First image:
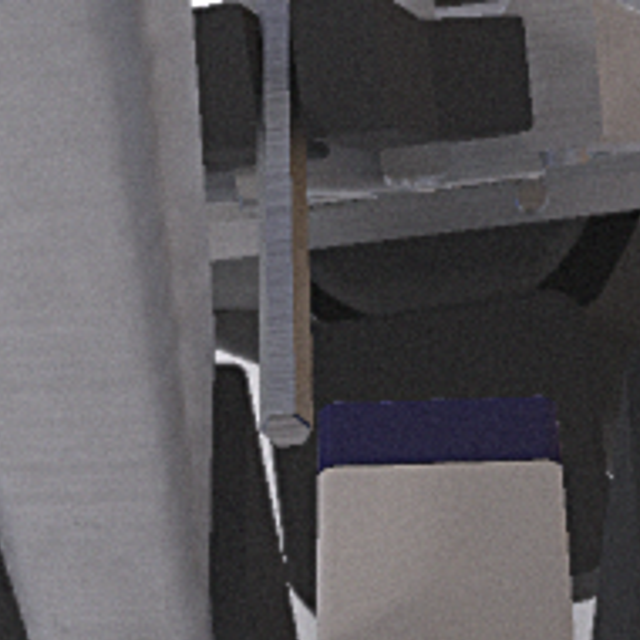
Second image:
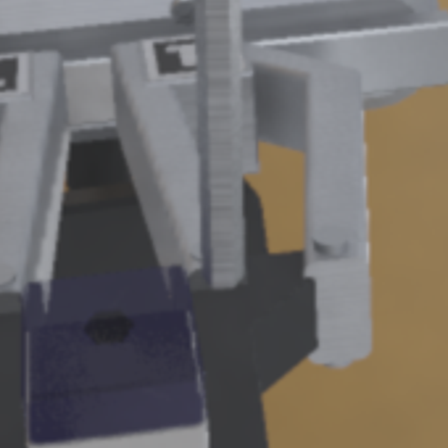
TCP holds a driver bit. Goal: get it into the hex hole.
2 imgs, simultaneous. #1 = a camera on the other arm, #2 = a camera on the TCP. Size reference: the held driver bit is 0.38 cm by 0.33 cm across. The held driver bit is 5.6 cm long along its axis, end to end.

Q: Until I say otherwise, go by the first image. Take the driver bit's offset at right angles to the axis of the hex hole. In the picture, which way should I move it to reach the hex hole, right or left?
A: right
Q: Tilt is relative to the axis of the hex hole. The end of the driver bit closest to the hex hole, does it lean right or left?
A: It leans right.
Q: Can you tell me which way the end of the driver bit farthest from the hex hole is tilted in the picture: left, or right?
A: Left
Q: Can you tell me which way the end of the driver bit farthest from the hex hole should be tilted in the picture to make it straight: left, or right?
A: Right
